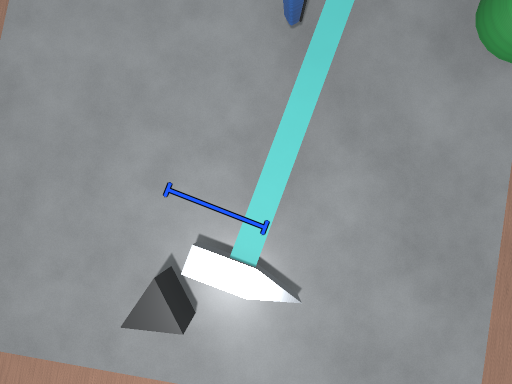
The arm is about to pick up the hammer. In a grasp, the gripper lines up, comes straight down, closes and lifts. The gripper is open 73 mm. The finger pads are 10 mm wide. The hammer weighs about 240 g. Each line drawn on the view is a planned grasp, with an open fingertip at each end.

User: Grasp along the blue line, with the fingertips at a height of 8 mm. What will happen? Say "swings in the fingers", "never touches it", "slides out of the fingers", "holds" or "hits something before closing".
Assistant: hits something before closing
